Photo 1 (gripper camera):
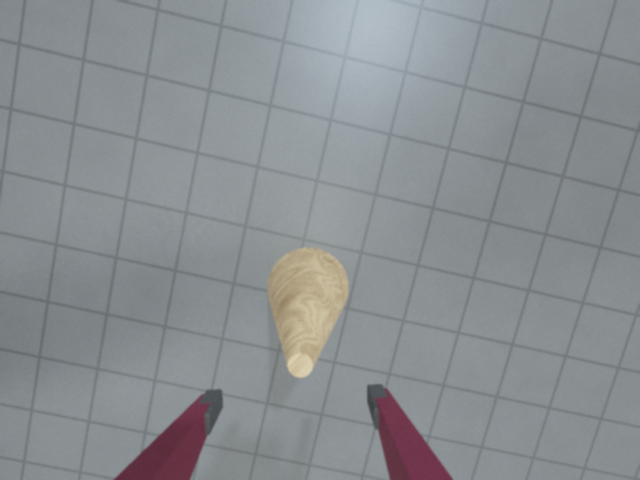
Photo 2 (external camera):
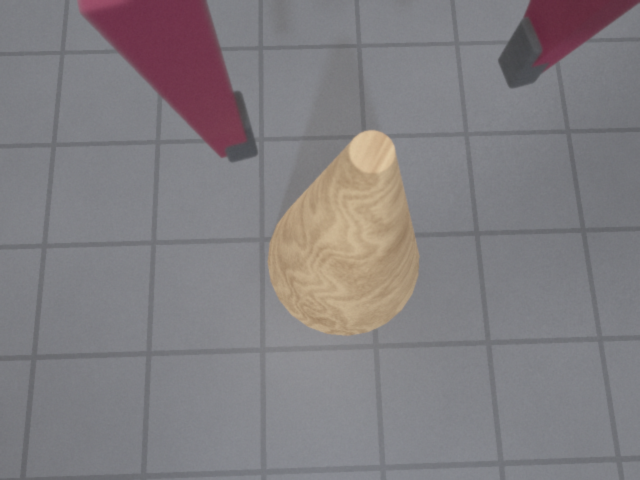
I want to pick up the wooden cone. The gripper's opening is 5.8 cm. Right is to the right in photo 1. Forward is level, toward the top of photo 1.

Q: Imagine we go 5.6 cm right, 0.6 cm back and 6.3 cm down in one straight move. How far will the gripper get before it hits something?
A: About 3.6 cm
